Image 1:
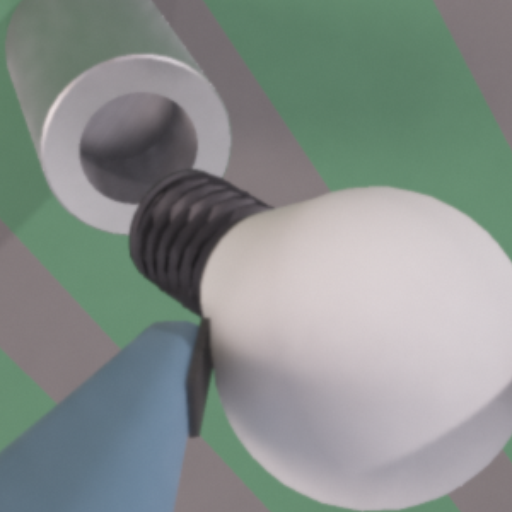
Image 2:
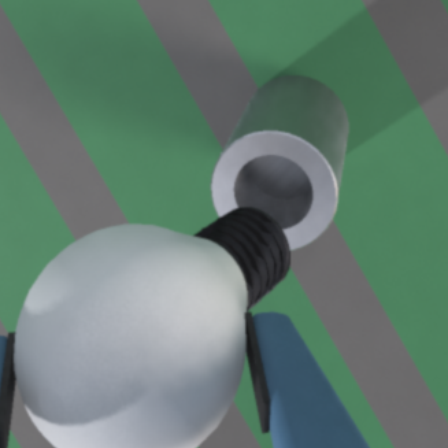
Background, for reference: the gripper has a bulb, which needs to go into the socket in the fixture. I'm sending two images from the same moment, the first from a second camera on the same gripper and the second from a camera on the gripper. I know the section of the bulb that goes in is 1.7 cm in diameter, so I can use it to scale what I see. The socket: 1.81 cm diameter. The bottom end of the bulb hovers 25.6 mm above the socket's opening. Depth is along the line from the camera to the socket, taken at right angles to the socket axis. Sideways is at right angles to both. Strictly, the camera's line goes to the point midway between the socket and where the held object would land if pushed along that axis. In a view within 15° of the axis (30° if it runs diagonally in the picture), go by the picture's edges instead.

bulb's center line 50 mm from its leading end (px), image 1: (446, 395)
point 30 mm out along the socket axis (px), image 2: (251, 257)
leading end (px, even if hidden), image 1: (178, 226)
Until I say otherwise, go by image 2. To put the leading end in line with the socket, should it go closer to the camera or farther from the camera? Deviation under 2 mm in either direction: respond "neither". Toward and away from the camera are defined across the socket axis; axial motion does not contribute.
neither
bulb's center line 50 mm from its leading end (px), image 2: (81, 381)
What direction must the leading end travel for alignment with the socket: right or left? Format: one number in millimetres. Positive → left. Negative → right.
0.0
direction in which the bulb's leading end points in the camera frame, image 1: [-0.64, -0.43, 0.64]
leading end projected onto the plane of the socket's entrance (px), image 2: (273, 192)
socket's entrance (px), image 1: (139, 149)
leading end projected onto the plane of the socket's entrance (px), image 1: (139, 150)
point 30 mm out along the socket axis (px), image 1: (186, 240)
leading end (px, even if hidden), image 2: (255, 245)
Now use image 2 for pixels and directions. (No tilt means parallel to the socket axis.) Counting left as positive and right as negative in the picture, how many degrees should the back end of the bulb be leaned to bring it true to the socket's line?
-21°
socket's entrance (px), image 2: (273, 192)
